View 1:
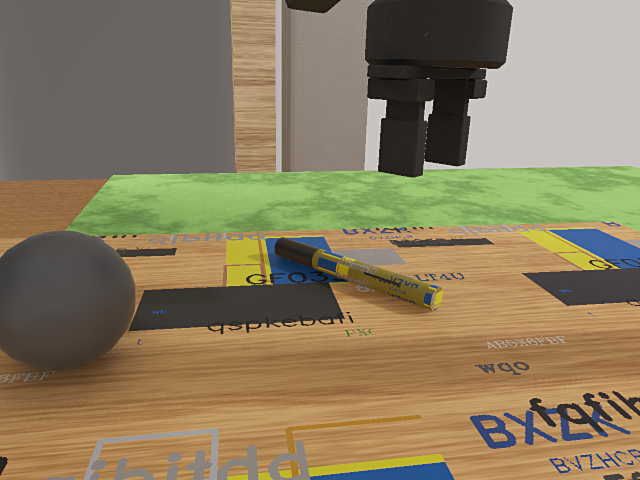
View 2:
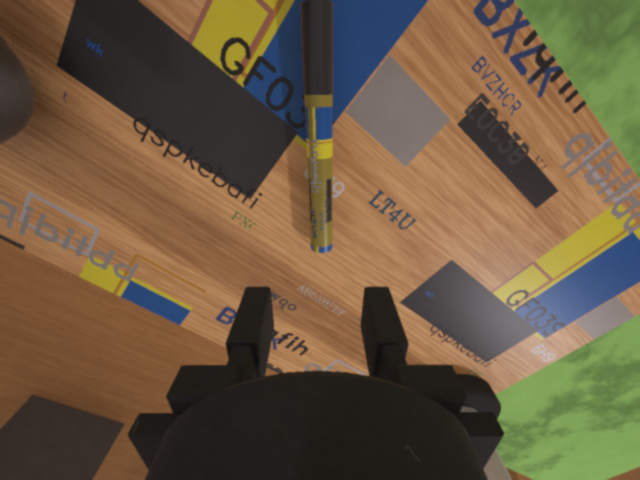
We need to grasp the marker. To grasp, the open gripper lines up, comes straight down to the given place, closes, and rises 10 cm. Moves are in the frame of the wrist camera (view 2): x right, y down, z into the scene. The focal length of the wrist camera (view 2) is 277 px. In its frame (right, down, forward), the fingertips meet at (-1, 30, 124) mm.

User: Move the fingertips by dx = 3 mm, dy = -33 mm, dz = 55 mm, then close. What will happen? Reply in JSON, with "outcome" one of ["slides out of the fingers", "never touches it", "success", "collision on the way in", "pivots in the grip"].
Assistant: {"outcome": "never touches it"}
